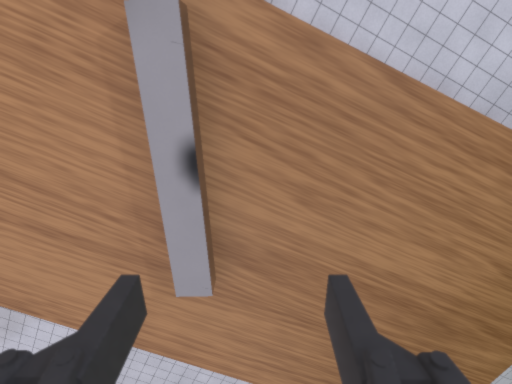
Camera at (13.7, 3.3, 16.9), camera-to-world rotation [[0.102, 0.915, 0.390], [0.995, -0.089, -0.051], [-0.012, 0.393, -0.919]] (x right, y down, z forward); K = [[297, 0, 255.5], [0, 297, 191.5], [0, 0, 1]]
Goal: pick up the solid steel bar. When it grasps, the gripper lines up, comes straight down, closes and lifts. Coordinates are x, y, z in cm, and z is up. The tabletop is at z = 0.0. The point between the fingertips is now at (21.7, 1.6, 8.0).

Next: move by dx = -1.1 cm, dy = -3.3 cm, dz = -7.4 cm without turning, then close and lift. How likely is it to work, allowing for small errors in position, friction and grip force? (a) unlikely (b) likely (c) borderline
b
